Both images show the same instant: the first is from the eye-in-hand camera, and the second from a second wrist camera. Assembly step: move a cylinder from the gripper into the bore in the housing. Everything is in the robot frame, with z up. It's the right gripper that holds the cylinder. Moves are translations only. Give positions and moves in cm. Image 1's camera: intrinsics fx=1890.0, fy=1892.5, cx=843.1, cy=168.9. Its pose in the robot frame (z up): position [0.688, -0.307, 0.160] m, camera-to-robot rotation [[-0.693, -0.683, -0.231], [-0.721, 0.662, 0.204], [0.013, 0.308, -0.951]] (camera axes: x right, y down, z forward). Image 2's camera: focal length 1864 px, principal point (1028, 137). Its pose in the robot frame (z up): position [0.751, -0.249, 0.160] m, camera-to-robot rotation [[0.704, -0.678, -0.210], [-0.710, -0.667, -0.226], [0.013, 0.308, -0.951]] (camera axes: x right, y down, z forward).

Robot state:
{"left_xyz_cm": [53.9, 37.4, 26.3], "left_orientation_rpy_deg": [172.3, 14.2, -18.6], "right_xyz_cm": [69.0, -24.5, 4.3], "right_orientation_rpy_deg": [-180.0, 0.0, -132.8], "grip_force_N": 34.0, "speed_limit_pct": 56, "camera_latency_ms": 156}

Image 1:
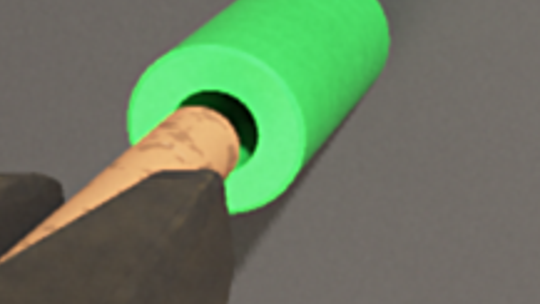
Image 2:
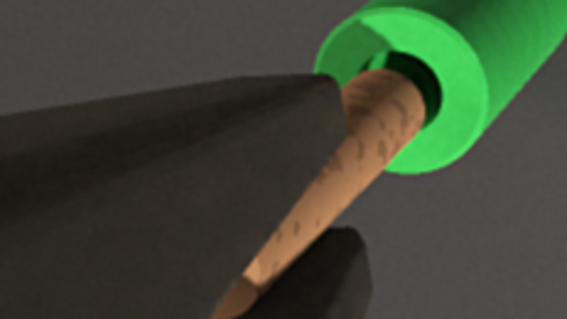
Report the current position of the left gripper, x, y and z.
[53.9, 37.4, 26.3]
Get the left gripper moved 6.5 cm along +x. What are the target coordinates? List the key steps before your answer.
Now at [53.9, 37.4, 26.3]
Move by [6.5, 0.0, 0.0]
x: 53.9 + 6.5 = 60.4
y: 37.4 + 0.0 = 37.4
z: 26.3 + 0.0 = 26.3
So: [60.4, 37.4, 26.3]
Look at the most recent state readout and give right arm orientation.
[-180.0, 0.0, -132.8]
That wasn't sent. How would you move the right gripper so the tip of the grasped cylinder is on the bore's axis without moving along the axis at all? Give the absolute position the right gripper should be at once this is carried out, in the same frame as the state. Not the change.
[69.0, -24.5, 4.3]
